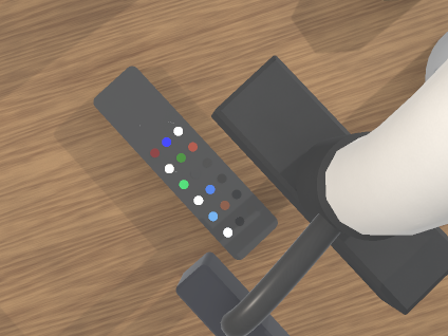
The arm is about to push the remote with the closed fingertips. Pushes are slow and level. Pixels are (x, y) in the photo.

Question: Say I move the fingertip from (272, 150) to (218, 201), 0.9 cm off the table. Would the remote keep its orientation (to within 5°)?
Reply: No
